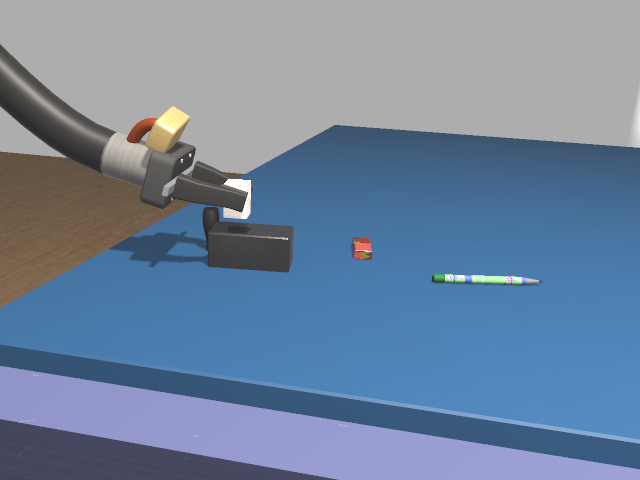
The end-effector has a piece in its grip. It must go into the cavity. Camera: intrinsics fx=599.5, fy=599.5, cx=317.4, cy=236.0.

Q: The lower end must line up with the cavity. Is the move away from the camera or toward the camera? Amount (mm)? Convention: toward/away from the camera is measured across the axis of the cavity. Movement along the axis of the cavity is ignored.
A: Can't tell exactly from this view: probably between 8.0 mm toward and 9.0 mm away. I'd look again from closer, or from another side.
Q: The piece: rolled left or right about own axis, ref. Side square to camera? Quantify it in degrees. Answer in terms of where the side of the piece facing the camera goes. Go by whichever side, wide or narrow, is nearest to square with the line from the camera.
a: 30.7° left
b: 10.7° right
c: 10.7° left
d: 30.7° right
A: c
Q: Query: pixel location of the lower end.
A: (237, 215)
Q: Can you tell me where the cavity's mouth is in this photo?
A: (237, 229)
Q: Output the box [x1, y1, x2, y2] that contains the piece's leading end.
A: [224, 212, 249, 219]
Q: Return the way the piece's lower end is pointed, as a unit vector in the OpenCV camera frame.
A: [-0.05, 0.96, 0.28]
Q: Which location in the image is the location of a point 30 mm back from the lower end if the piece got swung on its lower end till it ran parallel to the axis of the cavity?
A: (237, 189)
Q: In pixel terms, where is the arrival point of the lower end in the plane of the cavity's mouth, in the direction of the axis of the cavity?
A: (236, 229)
